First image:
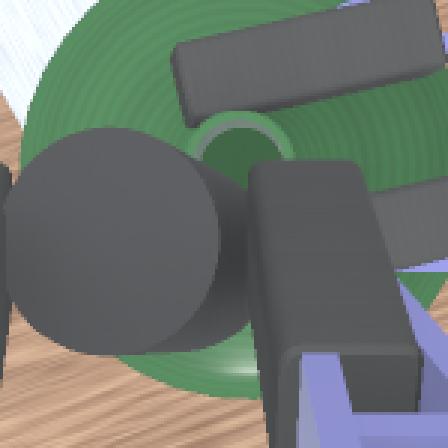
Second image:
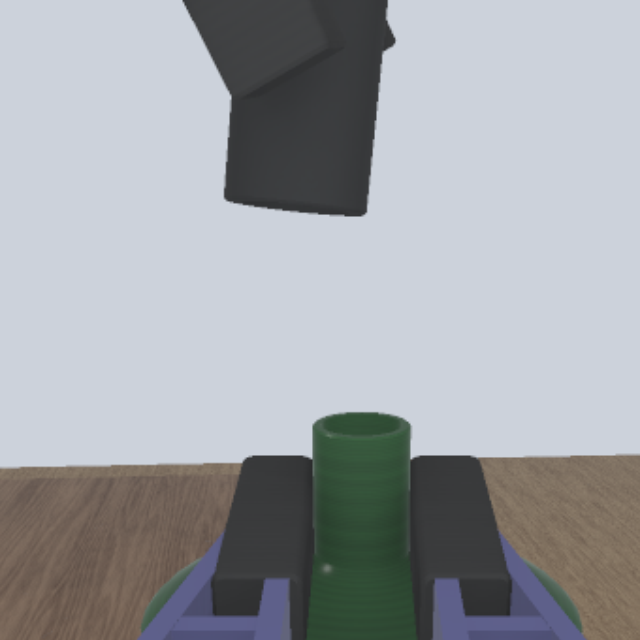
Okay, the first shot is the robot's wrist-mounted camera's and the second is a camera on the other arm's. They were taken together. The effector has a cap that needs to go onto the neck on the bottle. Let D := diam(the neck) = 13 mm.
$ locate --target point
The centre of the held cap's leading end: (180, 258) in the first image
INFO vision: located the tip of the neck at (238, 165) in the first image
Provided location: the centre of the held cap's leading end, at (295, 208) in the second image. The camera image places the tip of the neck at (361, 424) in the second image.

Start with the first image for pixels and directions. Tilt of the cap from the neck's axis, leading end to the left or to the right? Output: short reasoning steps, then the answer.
Leading end at (180, 258)
20 mm back along its center line: (133, 247)
If it were straight, that would be at (166, 264)
The difference has a component of 33.4 px to the left
At about 11.5 px/mm, that's 33.4 / 11.5 = 2.9 mm
Its rear end leans asin(2.9 / 20) = 8° that way, so its leading end points to the right
Final answer: Right
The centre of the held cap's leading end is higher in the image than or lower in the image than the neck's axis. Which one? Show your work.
Leading end at (180, 258), neck at (238, 165)
Gap along the axis ≈ 27.3 mm
Pushed straight on, it lands at (194, 251)
Its miss has a component of 86.1 px toward the bottom of the picture
Scale that way ≈ 8.59 px/mm
Offset = 86.1 / 8.59 = 10.0 mm
Final answer: Lower
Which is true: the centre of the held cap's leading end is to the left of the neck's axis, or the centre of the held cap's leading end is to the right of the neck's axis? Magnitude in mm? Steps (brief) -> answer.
Leading end at (180, 258), neck at (238, 165)
Gap along the axis ≈ 27.3 mm
Pushed straight on, it lands at (194, 251)
Its miss has a component of 43.7 px to the left
Scale that way ≈ 8.6 px/mm
Offset = 43.7 / 8.6 = 5.1 mm
Final answer: Left, 5.1 mm
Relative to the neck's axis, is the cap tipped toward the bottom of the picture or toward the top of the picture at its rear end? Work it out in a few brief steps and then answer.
Leading end at (180, 258)
20 mm back along its center line: (133, 247)
If it were straight, that would be at (166, 264)
The difference has a component of 16.6 px toward the top of the picture
At about 11.55 px/mm, that's 16.6 / 11.55 = 1.4 mm
Its rear end leans asin(1.4 / 20) = 4° that way, so its leading end points toward the bottom of the picture
Final answer: Up
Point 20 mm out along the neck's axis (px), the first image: (234, 159)
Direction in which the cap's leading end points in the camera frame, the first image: [0.24, 0.09, 0.97]
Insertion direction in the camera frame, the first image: [0.10, 0.02, 1.00]
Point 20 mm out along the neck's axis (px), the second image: (361, 271)
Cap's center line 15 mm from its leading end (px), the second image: (305, 87)
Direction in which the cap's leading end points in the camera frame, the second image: [-0.10, 0.98, 0.18]
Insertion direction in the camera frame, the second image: [0.00, 0.95, 0.30]
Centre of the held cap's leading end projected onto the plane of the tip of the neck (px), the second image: (299, 410)
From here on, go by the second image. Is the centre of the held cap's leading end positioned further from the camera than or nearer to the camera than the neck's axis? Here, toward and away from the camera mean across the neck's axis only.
Further
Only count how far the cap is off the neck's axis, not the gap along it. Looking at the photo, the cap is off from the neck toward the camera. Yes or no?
No
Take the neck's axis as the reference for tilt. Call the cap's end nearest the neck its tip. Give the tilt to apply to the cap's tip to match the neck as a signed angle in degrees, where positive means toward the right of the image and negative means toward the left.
+6°
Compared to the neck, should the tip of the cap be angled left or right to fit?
Right.
